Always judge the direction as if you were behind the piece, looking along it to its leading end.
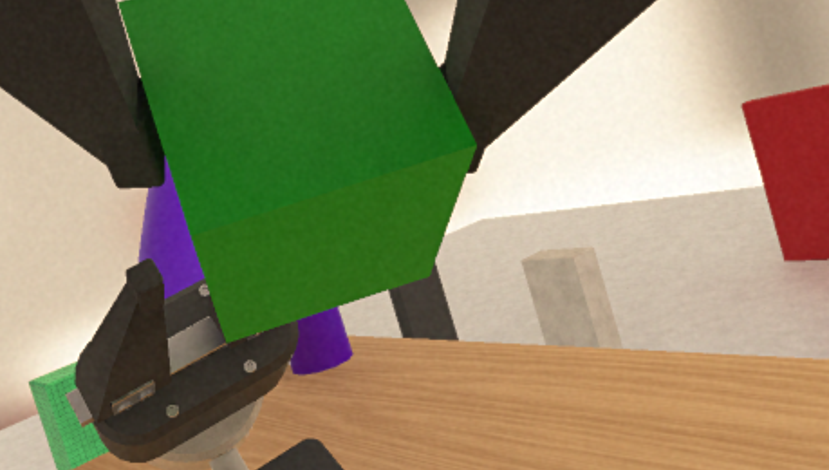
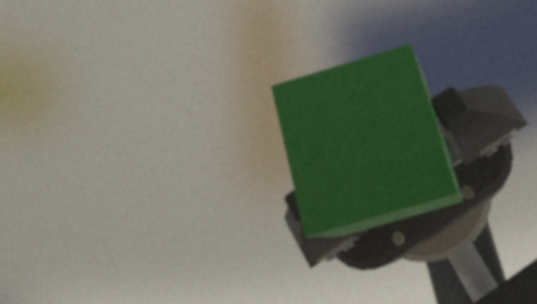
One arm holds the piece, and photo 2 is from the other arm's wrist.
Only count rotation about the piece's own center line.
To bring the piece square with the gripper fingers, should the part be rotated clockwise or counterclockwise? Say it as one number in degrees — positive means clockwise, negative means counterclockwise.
+17
